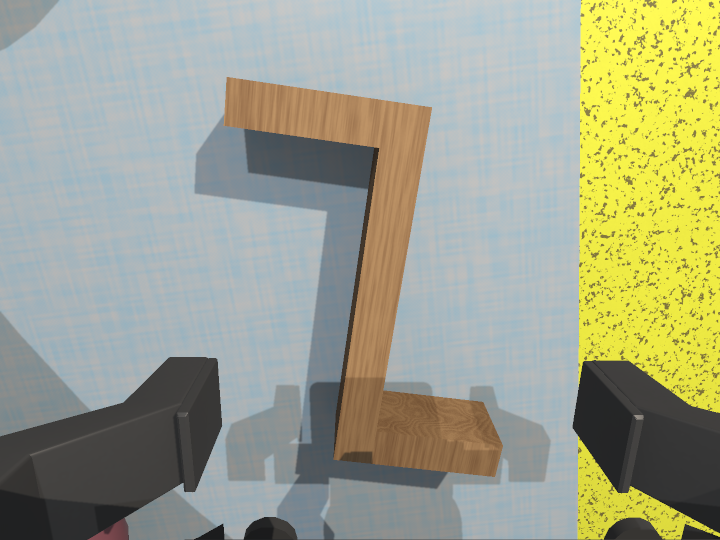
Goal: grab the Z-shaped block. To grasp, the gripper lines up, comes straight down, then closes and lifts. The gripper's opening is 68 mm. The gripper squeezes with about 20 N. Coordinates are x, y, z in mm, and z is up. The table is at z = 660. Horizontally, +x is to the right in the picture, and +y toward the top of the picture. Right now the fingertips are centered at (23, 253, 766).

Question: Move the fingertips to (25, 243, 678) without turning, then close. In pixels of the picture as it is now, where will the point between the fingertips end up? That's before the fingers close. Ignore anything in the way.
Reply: (383, 289)

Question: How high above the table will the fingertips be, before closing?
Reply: 18 mm

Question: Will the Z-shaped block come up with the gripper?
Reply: Yes.
